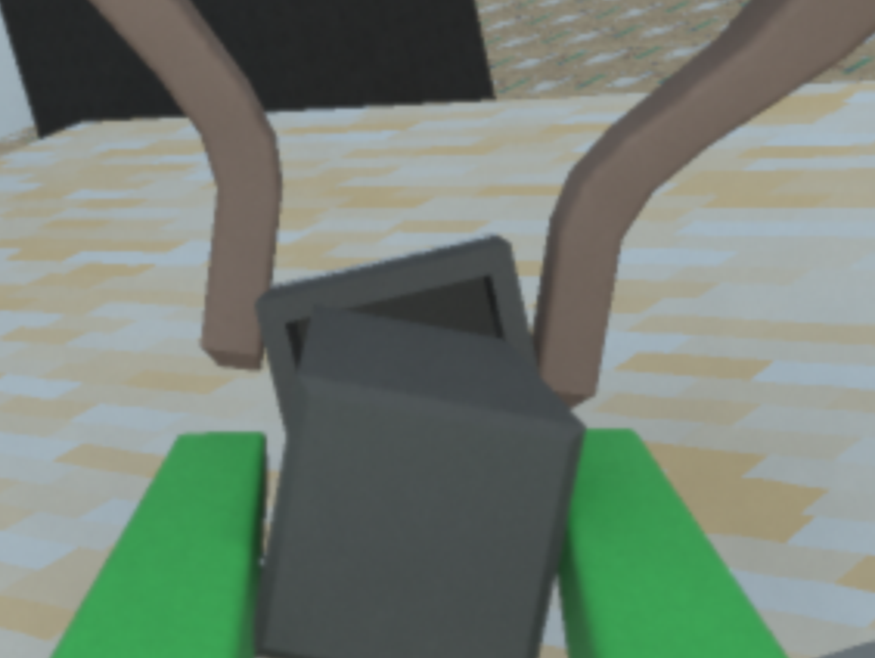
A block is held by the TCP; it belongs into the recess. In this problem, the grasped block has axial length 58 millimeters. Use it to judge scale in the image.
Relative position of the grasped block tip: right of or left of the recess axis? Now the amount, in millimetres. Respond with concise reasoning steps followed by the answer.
Leading end at (392, 416), recess at (411, 401)
Gap along the axis ≈ 11.0 mm
Pushed straight in, it lands at (391, 400)
Its miss has a component of 19.9 px left
Scale that way ≈ 10.81 px/mm
Offset = 19.9 / 10.81 = 1.8 mm
=> left, 1.8 mm

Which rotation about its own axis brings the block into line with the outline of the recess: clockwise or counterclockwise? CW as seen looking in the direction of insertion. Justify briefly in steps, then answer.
Across its leading end, its midline runs from (307, 400) to (476, 431)
Matched to the recess, that would run from (308, 435) to (476, 396)
So it's rolled about 24° clockwise
=> counterclockwise

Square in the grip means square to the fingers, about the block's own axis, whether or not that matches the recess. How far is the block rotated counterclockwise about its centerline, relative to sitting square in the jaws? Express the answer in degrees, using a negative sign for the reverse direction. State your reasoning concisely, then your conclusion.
Across its leading end, its midline runs from (307, 400) to (476, 431)
Square in the fingers, that would run from (305, 417) to (478, 415)
So it's rolled about 11° clockwise
=> -11

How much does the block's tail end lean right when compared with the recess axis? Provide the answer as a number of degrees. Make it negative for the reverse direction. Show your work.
Leading end at (392, 416)
50 mm back along its center line: (410, 520)
If it were straight, that would be at (398, 523)
The difference has a component of 12.4 px right
At about 16.33 px/mm, that's 12.4 / 16.33 = 0.8 mm
Its tail end leans asin(0.8 / 50) = 1° that way, so its leading end points left
=> 1

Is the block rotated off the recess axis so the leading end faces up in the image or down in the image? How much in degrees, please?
0°

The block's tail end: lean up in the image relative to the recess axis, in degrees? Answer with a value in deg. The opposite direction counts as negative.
0
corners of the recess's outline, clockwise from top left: (284, 322), (491, 274), (535, 478), (333, 524)
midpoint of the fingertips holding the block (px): (405, 455)
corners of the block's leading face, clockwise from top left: (322, 315), (493, 347), (460, 515), (291, 484)
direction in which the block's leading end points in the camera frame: [0.01, -0.18, 0.98]
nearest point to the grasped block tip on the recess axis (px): (413, 416)
